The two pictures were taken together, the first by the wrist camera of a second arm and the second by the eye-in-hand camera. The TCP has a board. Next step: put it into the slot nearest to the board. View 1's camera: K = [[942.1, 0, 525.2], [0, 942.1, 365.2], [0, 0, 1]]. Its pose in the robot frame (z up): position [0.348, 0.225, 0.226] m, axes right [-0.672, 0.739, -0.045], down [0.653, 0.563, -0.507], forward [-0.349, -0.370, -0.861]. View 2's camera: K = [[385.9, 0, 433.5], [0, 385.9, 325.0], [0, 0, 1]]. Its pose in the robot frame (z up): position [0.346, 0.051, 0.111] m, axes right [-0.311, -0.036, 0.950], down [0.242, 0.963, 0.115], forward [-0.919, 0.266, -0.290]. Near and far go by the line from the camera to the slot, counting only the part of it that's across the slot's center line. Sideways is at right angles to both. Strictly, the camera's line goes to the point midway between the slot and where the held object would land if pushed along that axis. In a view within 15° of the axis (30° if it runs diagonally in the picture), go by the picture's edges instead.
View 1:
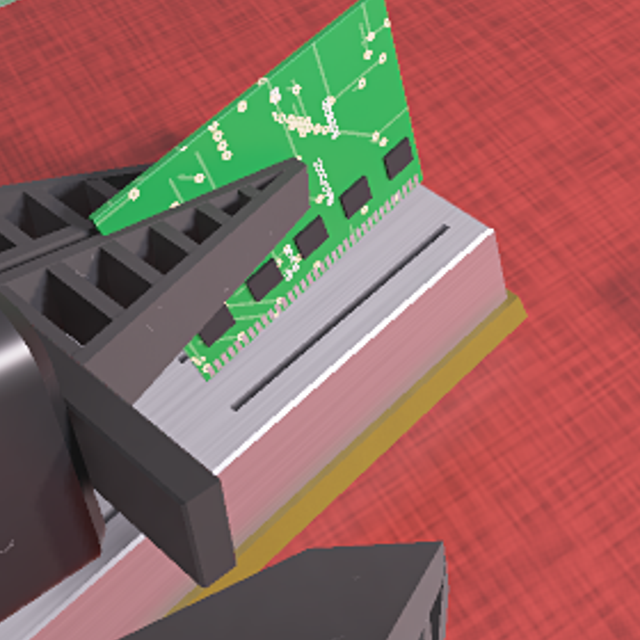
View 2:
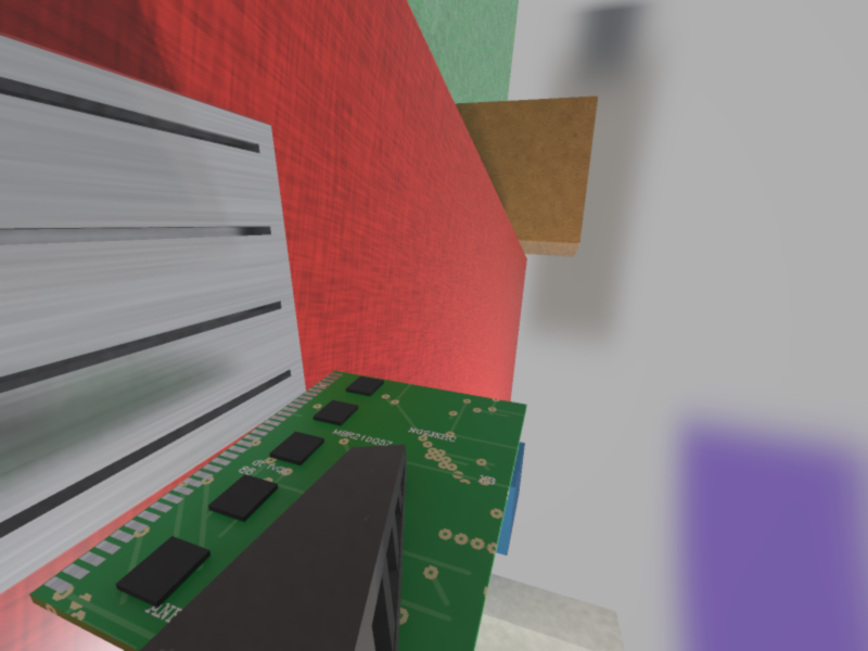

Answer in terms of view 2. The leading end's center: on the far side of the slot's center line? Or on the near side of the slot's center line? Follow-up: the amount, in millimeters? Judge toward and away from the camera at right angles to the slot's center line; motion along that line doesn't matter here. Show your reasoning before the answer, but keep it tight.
View 2: leading end at [241, 441], slot at [189, 427]
View 1: leading end at [319, 273], slot at [345, 312]
Let g be the gap along the axis, d the offset away from view 2's camera, and s the offset downward in view 2
s ≈ 1.1 mm
In view 2 it looks 10.0 mm out along the axis: 0.67 g + 0.74 d - 0.01 s = 10.0
In view 1 it looks -1.8 mm across the axis (right is positive): 0.97 d - 0.23 s = -1.8
Solving: g = 16.7 mm, d = -1.6 mm
Answer: 1.6 mm to the near side

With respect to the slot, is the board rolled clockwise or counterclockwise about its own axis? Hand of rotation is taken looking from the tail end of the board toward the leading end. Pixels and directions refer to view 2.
Counterclockwise

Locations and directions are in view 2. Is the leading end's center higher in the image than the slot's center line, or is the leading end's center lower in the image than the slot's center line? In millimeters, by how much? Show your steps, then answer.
Leading end at [241, 441], slot at [189, 427]
Gap along the axis ≈ 16.9 mm
Pushed straight in, it lands at [181, 431]
Its miss has a component of 5.2 px toward the bottom of the picture
Scale that way ≈ 4.81 px/mm
Offset = 5.2 / 4.81 = 1.1 mm
Answer: 1.1 mm lower

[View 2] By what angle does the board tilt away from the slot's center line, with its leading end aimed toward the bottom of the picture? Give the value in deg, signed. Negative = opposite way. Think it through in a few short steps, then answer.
Leading end at [241, 441]
50 mm back along its center line: [474, 502]
If it were straight, that would be at [475, 479]
The difference has a component of 23.0 px toward the bottom of the picture
At about 6.35 px/mm, that's 23.0 / 6.35 = 3.6 mm
Its tail end leans asin(3.6 / 50) = 4° that way, so its leading end points toward the top of the picture
Answer: -4

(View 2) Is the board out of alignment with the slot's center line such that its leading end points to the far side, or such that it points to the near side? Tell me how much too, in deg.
2 degrees to the near side

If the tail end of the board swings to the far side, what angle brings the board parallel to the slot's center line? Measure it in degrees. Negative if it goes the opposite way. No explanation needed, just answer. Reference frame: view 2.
-2
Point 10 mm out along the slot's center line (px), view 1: [334, 287]
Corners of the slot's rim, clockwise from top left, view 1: [231, 404], [442, 224], [448, 229], [237, 410]
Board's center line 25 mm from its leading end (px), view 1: [290, 203]
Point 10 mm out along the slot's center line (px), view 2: [223, 433]
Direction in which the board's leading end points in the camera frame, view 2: [-0.95, -0.12, 0.30]
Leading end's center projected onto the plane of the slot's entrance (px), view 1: [339, 317]

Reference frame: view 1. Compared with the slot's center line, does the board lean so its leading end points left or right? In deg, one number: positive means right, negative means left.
-1

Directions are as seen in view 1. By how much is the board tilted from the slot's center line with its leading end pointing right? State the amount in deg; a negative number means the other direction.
-1
